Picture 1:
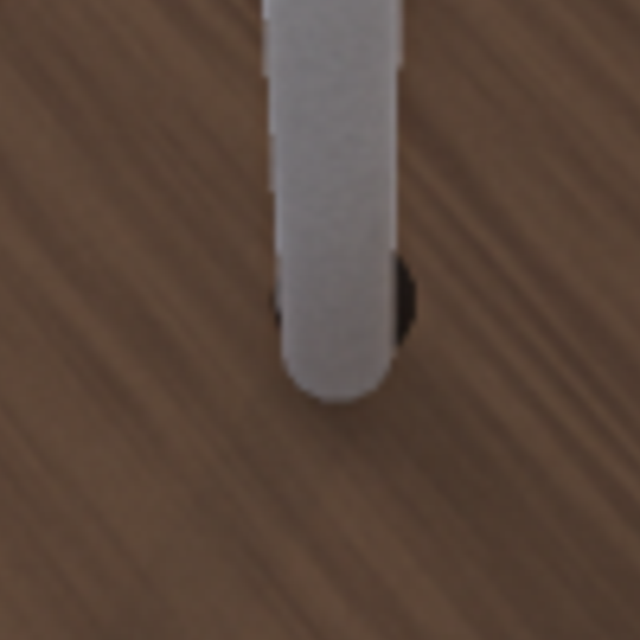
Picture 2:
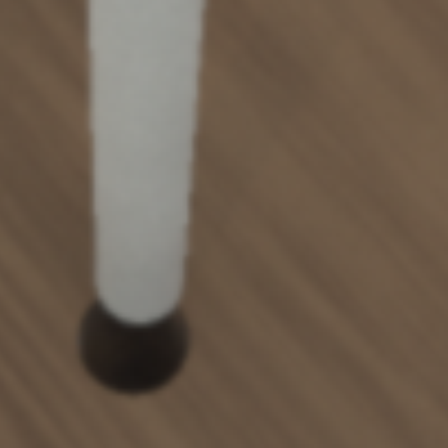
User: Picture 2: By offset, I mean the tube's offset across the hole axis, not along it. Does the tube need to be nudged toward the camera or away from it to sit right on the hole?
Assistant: Toward it
